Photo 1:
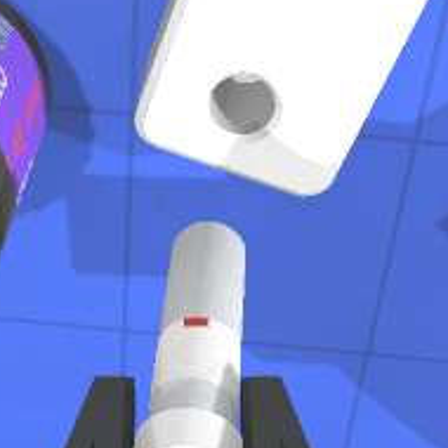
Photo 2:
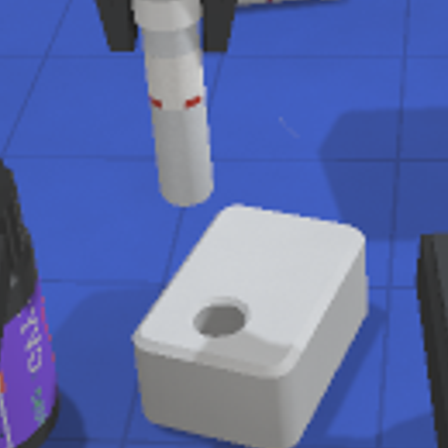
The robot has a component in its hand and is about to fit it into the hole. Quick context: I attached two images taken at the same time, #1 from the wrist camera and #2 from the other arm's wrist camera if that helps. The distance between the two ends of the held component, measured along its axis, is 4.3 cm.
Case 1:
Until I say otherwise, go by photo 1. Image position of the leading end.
(209, 248)
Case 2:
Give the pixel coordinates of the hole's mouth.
(241, 108)
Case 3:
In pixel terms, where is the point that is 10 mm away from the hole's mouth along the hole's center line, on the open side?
(239, 141)
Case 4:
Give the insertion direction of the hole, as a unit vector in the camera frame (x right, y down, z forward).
[0.07, -0.64, 0.77]
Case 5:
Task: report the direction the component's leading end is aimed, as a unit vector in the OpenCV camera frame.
[0.07, -0.63, 0.78]
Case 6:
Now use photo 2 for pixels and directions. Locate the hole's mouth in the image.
(218, 316)
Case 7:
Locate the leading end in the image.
(187, 192)
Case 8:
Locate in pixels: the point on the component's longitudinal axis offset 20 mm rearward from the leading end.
(177, 99)
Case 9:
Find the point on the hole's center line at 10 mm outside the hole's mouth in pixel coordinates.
(214, 276)
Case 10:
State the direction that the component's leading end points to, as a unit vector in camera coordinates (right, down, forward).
[0.07, 0.84, 0.54]
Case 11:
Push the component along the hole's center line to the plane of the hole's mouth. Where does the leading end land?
(202, 328)
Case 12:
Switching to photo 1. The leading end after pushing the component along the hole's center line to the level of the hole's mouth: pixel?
(221, 128)
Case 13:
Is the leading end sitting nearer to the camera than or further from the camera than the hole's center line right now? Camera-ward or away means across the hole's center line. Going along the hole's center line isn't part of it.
further
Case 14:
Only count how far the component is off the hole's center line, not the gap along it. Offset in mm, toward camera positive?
-4 mm
